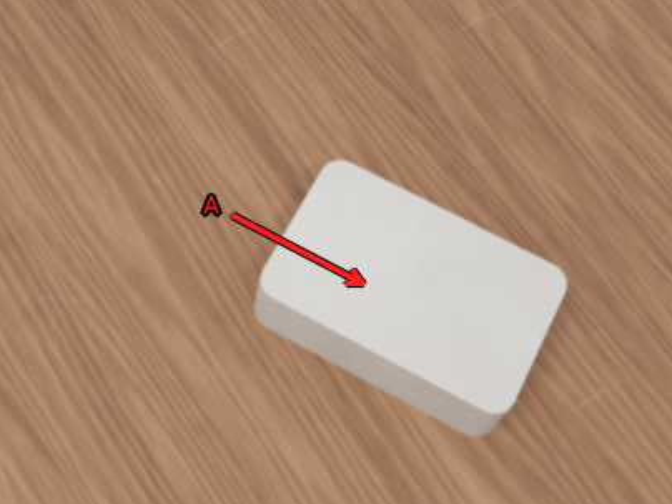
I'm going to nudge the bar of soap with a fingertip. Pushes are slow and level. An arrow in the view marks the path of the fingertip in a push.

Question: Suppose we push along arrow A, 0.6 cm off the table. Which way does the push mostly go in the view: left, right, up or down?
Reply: right

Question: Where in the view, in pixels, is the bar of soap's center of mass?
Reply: (406, 295)

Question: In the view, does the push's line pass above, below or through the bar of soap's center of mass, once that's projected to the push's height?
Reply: Through it

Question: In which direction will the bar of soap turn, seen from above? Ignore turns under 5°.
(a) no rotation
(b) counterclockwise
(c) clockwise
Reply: a
